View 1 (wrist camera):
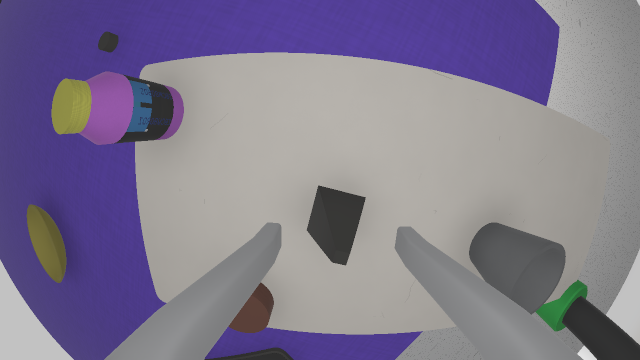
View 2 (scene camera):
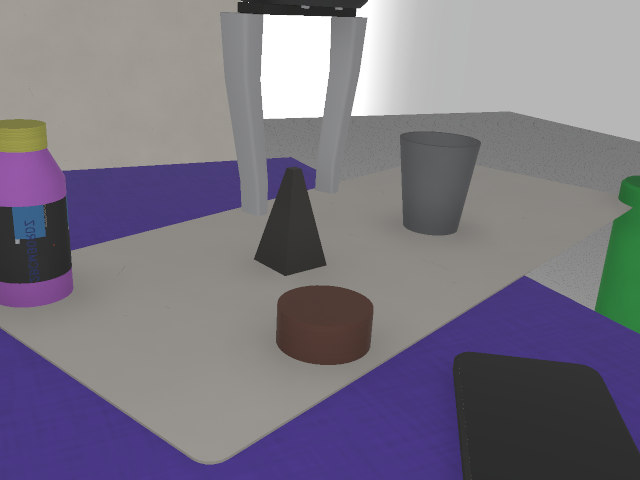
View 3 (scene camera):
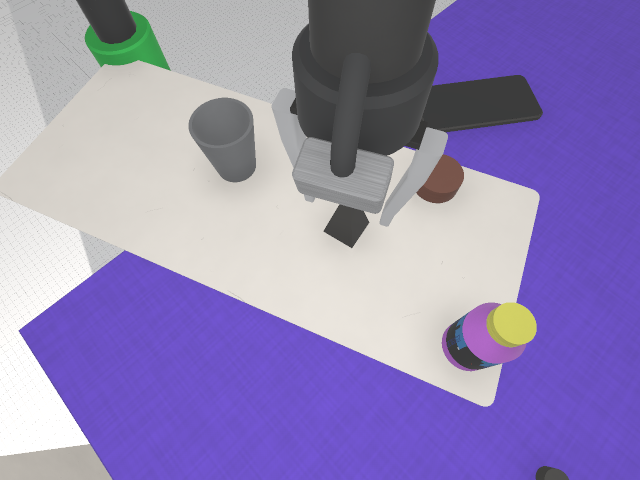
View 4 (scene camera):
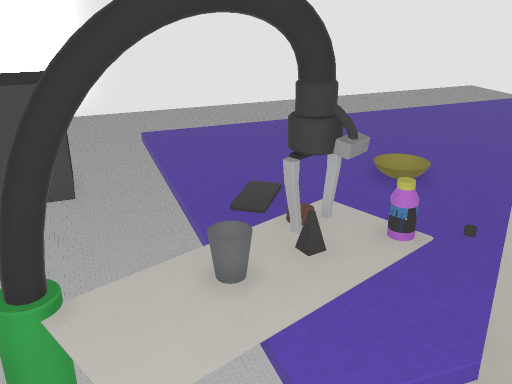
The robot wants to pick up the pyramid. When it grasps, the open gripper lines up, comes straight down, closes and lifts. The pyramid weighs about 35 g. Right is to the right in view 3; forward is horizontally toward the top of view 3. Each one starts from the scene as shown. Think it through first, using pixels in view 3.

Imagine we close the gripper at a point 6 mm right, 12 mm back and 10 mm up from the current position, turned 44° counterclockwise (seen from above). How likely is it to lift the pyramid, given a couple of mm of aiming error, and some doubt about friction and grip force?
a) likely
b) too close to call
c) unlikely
Open fingertips: (322, 224) and (387, 200)
Their height above the table: 55 mm
Way in: clear.
The fingers overlap it by 13 mm from their tips.
They meet a corner or a slope.
That's too steep for friction to hold.
Answer: c

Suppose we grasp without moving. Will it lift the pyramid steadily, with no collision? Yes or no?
Open fingertips: (316, 196) and (381, 217)
Their height above the table: 45 mm
Way in: clear.
The fingers overlap it by 23 mm from their tips.
Width at the pads: 19 mm
Once gripped, the pads press on it about 10° from head-on.
Weight: about 35 g
Center of mass: (347, 218), 0 mm horizontally from the middle of where it's gripped
The pads can hold that.
Answer: Yes

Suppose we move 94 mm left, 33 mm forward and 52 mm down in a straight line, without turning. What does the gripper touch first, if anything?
Path of the gripper's tip: (348, 206) to (263, 204)
Height above the table: 45 mm to -7 mm
After 25 mm, a finger hits the pyramid at (360, 211).
Answer: The pyramid

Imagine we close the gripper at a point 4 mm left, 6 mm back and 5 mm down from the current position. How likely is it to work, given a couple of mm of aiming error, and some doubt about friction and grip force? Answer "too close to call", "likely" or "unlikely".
Open fingertips: (312, 204) and (377, 225)
Their height above the table: 40 mm
Way in: clear.
The fingers overlap it by 28 mm from their tips.
Width at the pads: 20 mm
Once gripped, the pads press on it about 15° from head-on.
Weight: about 35 g
Center of mass: (347, 218), 5 mm horizontally from the middle of where it's gripped
The pads can hold that.
Answer: likely

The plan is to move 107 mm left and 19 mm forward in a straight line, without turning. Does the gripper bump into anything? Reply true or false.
Path of the gripper's tip: (348, 206) to (242, 191)
Height above the table: 45 mm to 45 mm
After 25 mm, a finger hits the pyramid at (357, 208).
Answer: true

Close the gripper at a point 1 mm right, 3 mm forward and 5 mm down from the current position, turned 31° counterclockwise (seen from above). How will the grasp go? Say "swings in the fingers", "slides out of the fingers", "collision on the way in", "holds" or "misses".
Open fingertips: (315, 212) and (381, 201)
Their height above the table: 41 mm
Way in: clear.
The fingers overlap it by 28 mm from their tips.
Width at the pads: 26 mm
Once gripped, the pads press on it about 15° from head-on.
Weight: about 35 g
Center of mass: (347, 218), 1 mm horizontally from the middle of where it's gripped
The pads can hold that.
Answer: holds

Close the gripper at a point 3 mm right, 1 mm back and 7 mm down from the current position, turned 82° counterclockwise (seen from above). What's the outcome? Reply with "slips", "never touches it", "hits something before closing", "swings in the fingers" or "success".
Open fingertips: (334, 237) and (365, 185)
Their height above the table: 38 mm
Way in: clear.
The fingers overlap it by 30 mm from their tips.
Width at the pads: 20 mm
Once gripped, the pads press on it about 10° from head-on.
Weight: about 35 g
Center of mass: (347, 218), 3 mm horizontally from the middle of where it's gripped
The pads can hold that.
Answer: success
